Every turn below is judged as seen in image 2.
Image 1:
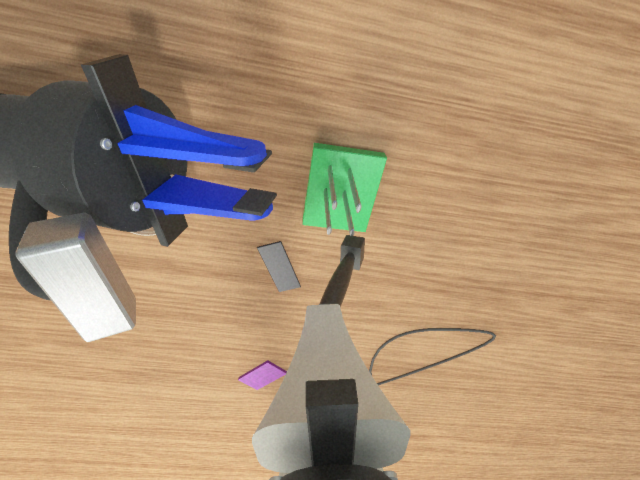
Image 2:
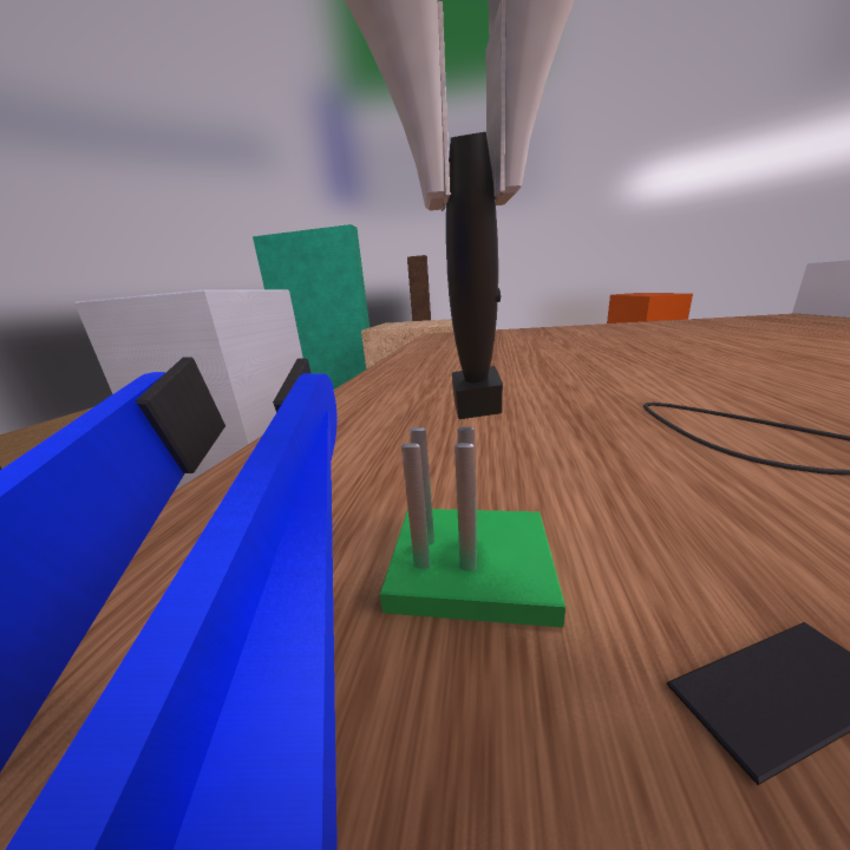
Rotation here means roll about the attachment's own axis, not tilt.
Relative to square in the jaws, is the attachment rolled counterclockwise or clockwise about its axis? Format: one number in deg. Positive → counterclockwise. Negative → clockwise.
0.7
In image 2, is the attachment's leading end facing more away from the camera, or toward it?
away
